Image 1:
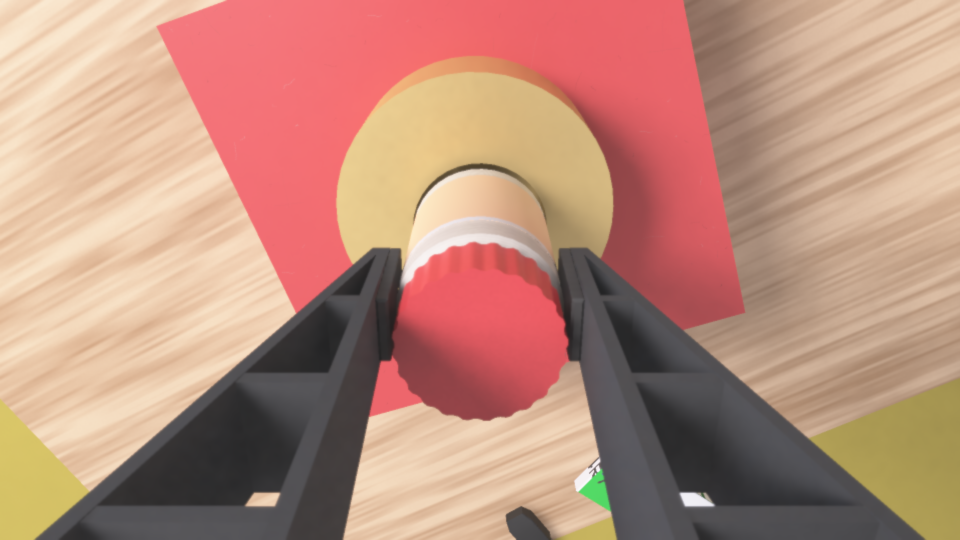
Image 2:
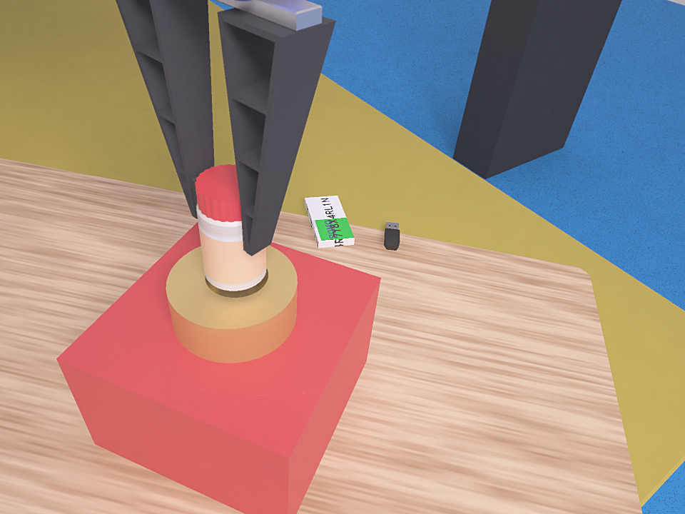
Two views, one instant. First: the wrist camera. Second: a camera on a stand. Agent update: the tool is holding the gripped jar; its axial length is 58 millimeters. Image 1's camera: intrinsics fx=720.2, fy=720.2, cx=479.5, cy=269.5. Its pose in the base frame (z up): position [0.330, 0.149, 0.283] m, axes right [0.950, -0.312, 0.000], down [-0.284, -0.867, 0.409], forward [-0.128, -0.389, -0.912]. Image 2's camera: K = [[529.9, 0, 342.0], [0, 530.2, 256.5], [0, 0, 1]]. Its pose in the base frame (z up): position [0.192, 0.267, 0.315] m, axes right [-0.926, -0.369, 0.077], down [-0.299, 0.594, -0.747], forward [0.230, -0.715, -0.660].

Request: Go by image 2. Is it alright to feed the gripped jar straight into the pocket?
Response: Yes. It's lined up and straight, so push it straight in.
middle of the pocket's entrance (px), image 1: [480, 228]
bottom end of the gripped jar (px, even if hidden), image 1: [480, 230]
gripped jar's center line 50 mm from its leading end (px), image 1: [480, 326]
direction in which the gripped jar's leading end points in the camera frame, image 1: [0.00, -0.41, 0.91]
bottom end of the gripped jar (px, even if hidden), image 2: [236, 272]
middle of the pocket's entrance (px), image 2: [237, 275]
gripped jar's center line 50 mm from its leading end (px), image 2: [230, 196]
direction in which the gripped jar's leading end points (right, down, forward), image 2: [-0.08, 0.75, 0.66]
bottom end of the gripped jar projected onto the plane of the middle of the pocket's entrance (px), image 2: [236, 275]
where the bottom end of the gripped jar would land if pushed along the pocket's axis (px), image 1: [480, 226]
